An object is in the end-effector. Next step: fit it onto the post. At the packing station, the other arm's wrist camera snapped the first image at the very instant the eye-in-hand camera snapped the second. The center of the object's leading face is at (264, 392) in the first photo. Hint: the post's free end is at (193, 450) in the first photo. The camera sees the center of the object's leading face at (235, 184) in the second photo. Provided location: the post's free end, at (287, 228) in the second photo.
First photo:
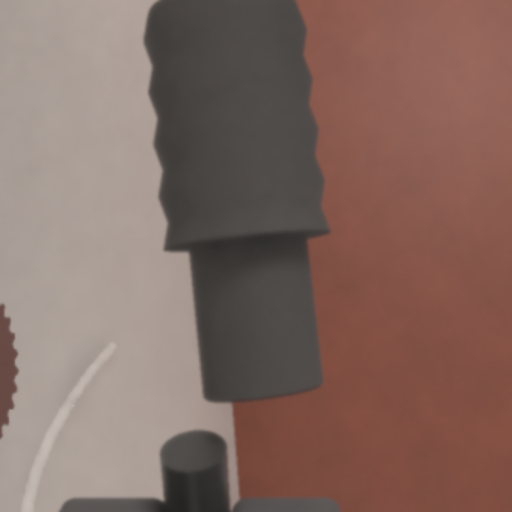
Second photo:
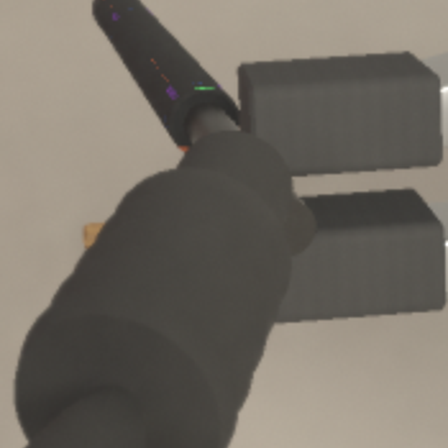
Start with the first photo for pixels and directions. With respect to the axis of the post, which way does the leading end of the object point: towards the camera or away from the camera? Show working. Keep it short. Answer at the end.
If it were straight, the object would be seen about 57° from end-on
It's seen about 83° from end-on
Its back end leans 83 - 57 = 26° away from the camera, so its leading end points towards the camera
=> towards
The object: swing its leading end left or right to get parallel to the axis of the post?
left
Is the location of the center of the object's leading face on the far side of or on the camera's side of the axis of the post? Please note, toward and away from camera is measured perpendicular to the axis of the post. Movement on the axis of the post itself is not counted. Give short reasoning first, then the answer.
The first photo: leading end at (264, 392), post at (193, 450)
The second photo: leading end at (235, 184), post at (287, 228)
Let g be the gap along the axis, d the offset away from the first photo's camera, and s the offset to the right in the first photo
s ≈ 7.1 mm
In the first photo it looks 4.7 mm out along the axis: 0.81 g + 0.59 d - 0.03 s = 4.7
In the second photo it looks -1.4 mm across the axis (right is positive): -0.91 d + 0.42 s = -1.4
Solving: g = 2.6 mm, d = 4.8 mm
=> far side
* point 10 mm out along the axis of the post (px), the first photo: (186, 356)
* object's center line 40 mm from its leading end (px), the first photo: (223, 10)
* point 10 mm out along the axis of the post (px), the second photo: (313, 261)
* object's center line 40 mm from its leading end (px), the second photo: (113, 415)
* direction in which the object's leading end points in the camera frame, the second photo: [0.25, -0.29, 0.92]
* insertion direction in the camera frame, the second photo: [-0.18, -0.16, 0.97]
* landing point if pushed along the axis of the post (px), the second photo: (230, 177)
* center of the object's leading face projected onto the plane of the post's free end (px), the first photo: (264, 414)
